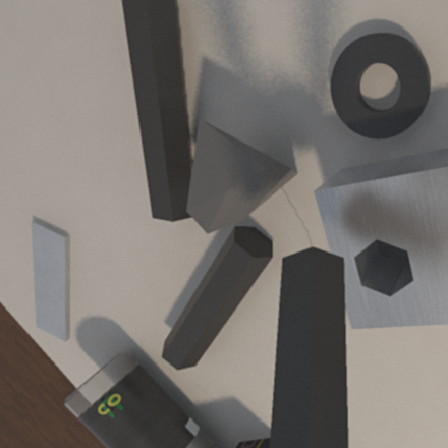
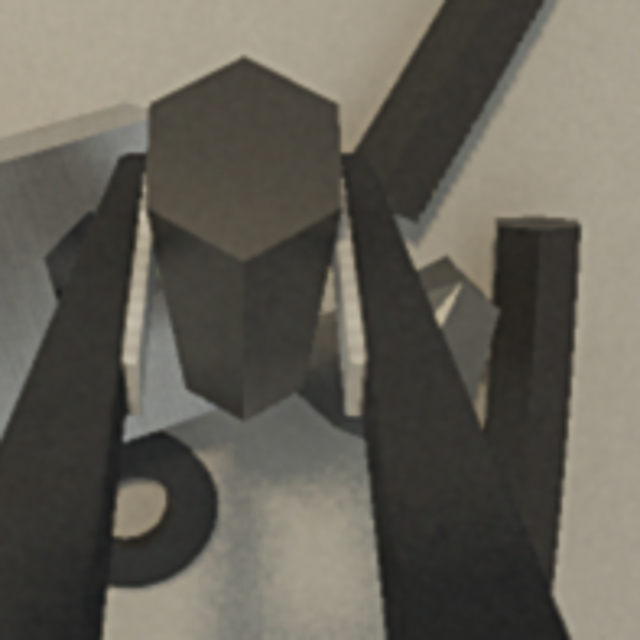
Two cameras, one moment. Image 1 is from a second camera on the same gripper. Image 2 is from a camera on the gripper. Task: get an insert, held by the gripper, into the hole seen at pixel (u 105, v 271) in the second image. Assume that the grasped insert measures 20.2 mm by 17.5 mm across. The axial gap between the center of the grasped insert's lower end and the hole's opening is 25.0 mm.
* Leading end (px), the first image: (313, 267)
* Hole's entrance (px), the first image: (383, 268)
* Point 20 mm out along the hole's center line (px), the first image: (368, 297)
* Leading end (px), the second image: (244, 357)
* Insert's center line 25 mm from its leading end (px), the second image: (244, 316)
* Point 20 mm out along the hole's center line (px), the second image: (135, 296)
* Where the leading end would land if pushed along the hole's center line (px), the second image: (195, 321)
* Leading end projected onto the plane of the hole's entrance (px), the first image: (340, 236)

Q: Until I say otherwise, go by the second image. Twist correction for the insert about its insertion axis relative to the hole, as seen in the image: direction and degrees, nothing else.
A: counterclockwise 20°

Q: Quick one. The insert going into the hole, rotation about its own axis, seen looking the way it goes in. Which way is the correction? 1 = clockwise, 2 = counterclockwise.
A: 2

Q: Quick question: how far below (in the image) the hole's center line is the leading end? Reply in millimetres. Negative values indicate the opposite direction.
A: 9.6

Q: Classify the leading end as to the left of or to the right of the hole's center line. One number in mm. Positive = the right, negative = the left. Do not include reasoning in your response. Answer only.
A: 15.3

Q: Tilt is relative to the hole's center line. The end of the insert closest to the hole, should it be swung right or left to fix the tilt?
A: It should be swung left.

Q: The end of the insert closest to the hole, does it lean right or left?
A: It leans right.

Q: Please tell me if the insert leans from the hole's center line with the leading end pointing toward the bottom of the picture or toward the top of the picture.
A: Down

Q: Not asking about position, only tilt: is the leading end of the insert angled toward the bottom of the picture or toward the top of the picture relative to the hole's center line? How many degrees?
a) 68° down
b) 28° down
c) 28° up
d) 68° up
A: b

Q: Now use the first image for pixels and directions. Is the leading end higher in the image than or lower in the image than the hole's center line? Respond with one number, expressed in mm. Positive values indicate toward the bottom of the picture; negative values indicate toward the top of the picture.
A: -9.6

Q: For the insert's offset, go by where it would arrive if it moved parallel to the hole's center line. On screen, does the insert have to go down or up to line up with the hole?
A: Down
